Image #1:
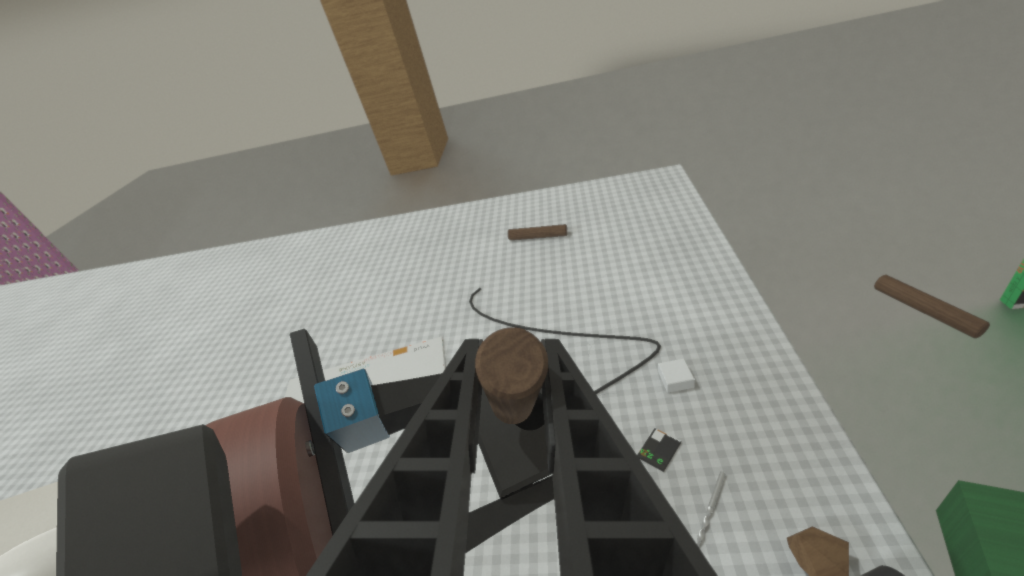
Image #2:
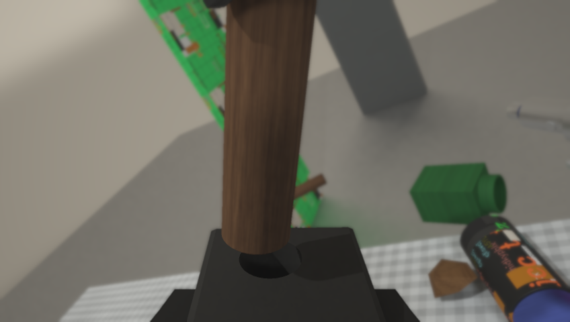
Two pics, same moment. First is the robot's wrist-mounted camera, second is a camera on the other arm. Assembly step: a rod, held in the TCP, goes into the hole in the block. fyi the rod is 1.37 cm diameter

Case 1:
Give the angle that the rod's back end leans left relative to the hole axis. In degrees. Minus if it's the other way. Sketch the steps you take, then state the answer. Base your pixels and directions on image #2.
Tip at (255, 236)
30 mm back along its center line: (265, 89)
If it were straight, that would be at (251, 87)
The difference has a component of 14.4 px right
At about 5.93 px/mm, that's 14.4 / 5.93 = 2.4 mm
Its back end leans asin(2.4 / 30) = 5° that way, so its tip points left
Answer: -5

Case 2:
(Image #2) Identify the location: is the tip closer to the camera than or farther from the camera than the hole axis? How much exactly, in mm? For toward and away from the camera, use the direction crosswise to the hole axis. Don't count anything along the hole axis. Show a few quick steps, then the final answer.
Tip at (255, 236), hole at (270, 257)
Gap along the axis ≈ 9.3 mm
Pushed straight in, it lands at (256, 273)
Its miss has a component of 15.2 px closer to the camera
Scale that way ≈ 2.95 px/mm
Offset = 15.2 / 2.95 = 5.2 mm
Answer: Closer, 5.2 mm

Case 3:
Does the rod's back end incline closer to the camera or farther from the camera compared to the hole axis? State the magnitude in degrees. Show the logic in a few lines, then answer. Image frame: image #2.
If it were straight, the rod would be seen about 56° from end-on
It's seen about 54° from end-on
Its back end leans 56 - 54 = 2° closer to the camera, so its tip points farther from the camera
Answer: Closer, 2°
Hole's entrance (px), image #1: (529, 409)
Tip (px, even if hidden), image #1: (512, 402)
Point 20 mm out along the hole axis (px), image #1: (531, 397)
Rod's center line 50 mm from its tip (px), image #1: (512, 378)
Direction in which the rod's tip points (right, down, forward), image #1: [0.00, 0.35, 0.94]
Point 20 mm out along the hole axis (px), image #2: (269, 176)
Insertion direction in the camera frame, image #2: [0.00, 0.92, 0.39]
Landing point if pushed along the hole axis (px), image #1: (512, 408)

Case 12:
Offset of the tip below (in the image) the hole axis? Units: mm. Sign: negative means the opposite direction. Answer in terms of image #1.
-0.5

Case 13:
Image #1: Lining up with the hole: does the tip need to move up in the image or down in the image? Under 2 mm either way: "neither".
neither

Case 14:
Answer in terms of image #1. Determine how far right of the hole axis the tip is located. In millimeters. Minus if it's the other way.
-6.0

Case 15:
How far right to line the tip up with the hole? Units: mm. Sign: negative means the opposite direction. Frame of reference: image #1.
+6.0
